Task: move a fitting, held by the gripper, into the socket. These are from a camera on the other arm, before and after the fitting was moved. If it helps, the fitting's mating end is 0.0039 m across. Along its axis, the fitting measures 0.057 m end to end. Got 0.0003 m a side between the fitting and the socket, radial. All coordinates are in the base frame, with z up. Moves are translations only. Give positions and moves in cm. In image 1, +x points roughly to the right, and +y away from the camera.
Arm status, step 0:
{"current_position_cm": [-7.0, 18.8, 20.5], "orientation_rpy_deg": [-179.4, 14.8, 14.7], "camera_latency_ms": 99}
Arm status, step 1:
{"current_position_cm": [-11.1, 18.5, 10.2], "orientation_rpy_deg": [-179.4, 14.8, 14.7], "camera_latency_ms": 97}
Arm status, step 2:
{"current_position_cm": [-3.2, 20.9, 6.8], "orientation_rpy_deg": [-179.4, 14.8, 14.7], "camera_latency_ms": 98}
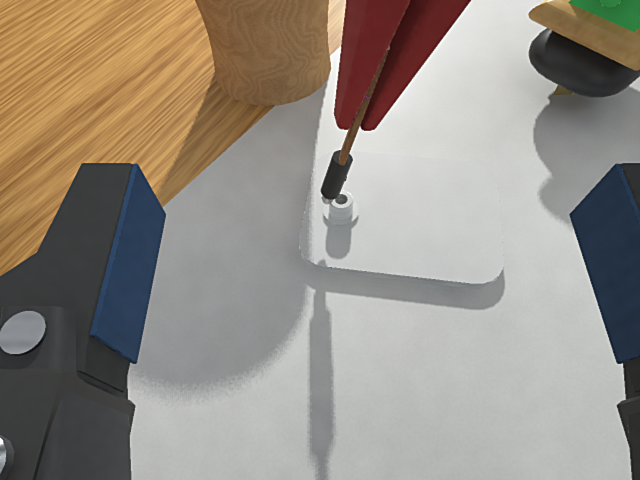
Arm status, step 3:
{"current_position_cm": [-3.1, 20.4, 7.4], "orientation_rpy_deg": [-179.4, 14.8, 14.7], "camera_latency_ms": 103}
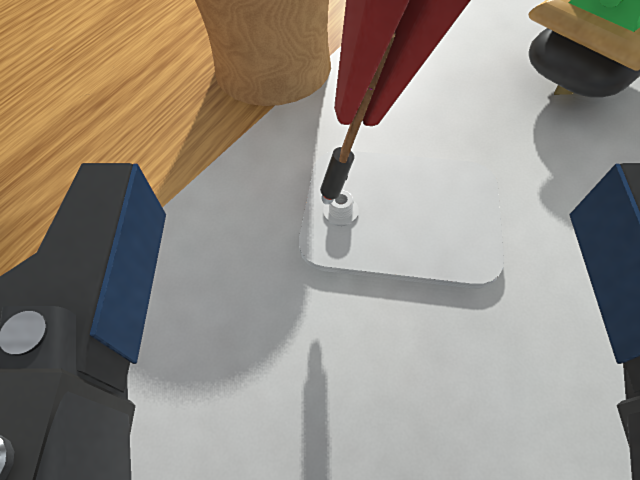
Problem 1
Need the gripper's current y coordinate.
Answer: 20.4 cm
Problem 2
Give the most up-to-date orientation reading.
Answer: [-179.4, 14.8, 14.7]
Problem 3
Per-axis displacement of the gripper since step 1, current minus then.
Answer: [8.0, 1.9, -2.8]
